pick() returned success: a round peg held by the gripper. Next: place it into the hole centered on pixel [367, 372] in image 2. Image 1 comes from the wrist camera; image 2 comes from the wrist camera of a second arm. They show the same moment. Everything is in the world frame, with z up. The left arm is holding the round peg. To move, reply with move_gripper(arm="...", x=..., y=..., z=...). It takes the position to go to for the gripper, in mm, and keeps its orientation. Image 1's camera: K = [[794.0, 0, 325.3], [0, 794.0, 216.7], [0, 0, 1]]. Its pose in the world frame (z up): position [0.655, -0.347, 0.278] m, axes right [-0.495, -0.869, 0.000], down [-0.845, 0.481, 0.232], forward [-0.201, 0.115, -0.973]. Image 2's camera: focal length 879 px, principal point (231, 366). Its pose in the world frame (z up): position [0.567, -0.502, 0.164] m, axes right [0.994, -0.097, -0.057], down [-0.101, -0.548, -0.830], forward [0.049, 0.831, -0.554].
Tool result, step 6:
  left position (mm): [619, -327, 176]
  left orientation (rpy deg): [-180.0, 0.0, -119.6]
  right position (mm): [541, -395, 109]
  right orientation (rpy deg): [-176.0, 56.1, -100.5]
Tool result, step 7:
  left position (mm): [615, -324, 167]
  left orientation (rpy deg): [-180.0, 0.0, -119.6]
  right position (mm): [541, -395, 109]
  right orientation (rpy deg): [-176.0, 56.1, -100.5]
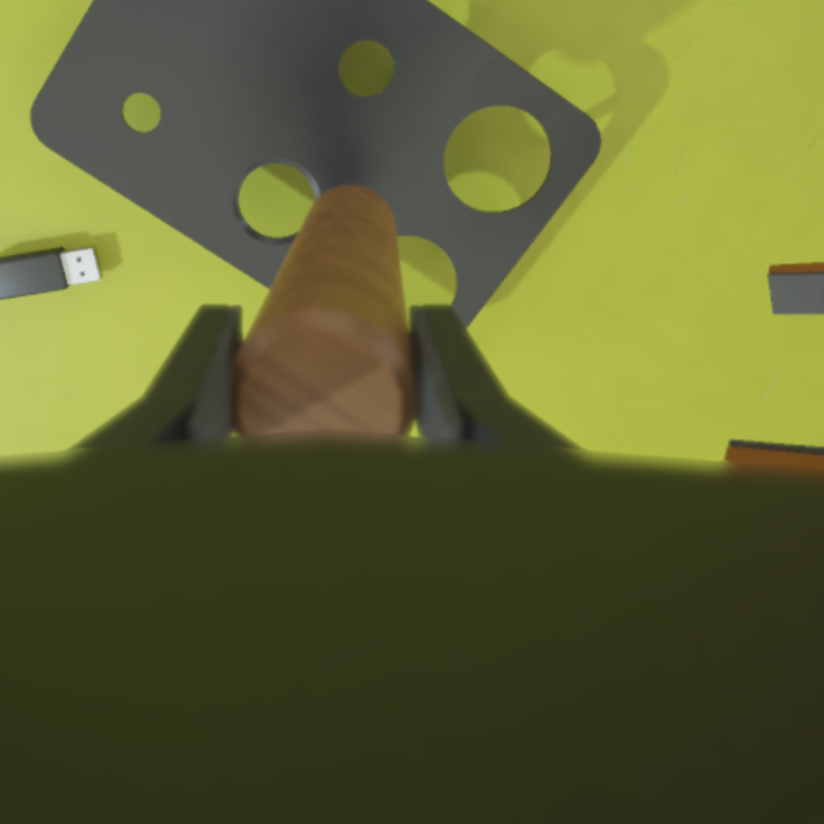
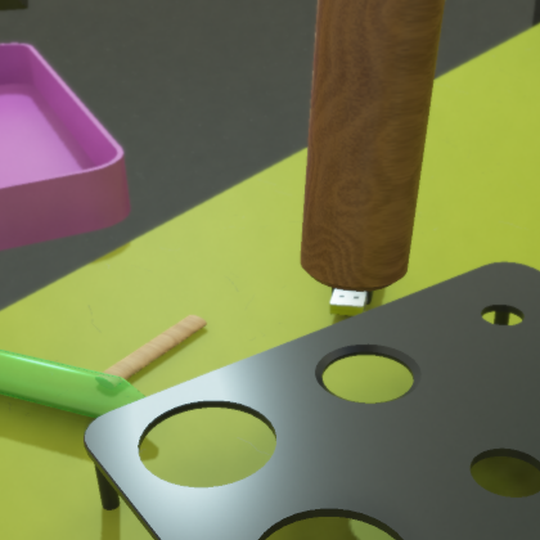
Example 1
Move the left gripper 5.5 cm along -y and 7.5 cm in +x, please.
move_gripper(arm="left", x=690, y=-379, z=167)
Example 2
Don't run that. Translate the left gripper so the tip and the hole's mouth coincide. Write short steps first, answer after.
Now at [615, -324, 167]
Move by [9, 21, -43]
x: 615 + 9 = 624
y: -324 + 21 = -303
z: 167 - 43 = 124
Answer: move_gripper(arm="left", x=624, y=-303, z=124)
